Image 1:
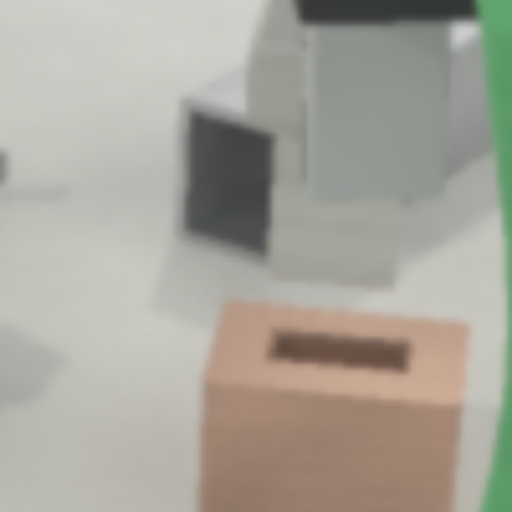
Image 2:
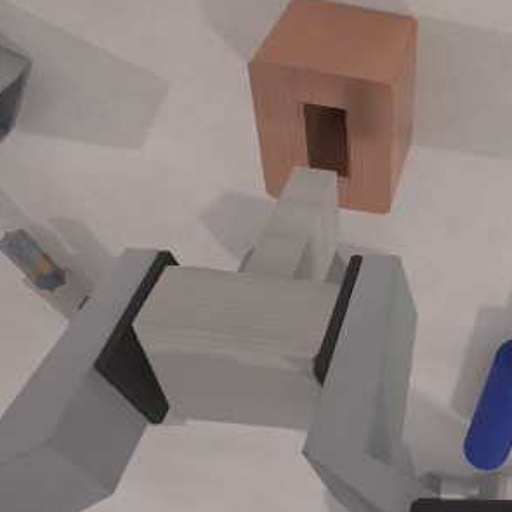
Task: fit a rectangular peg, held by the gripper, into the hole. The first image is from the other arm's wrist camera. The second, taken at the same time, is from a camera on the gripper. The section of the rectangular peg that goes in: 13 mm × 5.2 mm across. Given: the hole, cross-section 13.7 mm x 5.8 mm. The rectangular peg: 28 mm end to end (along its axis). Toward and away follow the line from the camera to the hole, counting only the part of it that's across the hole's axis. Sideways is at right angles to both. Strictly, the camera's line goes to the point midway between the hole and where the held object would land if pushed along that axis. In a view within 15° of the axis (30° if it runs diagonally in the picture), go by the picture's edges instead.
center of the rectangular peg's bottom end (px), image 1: (332, 276)
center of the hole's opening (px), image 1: (339, 350)
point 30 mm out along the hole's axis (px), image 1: (358, 85)
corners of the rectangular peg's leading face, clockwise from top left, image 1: (277, 262), (391, 272), (389, 289), (273, 279)
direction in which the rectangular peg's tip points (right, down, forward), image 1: [-0.06, 0.92, 0.40]
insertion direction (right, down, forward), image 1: [-0.06, 0.92, 0.40]
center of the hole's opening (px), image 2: (325, 144)
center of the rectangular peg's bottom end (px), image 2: (320, 199)
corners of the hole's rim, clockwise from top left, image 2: (301, 105), (344, 112), (347, 180), (307, 174)
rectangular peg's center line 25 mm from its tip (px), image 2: (251, 362)
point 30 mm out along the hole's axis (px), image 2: (246, 318)
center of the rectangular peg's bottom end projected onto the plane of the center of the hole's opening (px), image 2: (340, 153)
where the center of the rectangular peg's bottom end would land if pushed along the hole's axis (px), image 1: (327, 358)

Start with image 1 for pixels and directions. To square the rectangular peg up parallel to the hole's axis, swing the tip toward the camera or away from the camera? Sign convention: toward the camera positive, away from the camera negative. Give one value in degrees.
0

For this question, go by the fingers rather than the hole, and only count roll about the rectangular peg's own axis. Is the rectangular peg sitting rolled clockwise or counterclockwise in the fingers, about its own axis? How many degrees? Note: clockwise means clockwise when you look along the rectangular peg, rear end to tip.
clockwise, 10 degrees

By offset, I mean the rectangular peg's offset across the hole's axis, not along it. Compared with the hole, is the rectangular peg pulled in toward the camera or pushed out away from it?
Pulled in

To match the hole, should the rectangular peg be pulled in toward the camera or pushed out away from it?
Pushed out
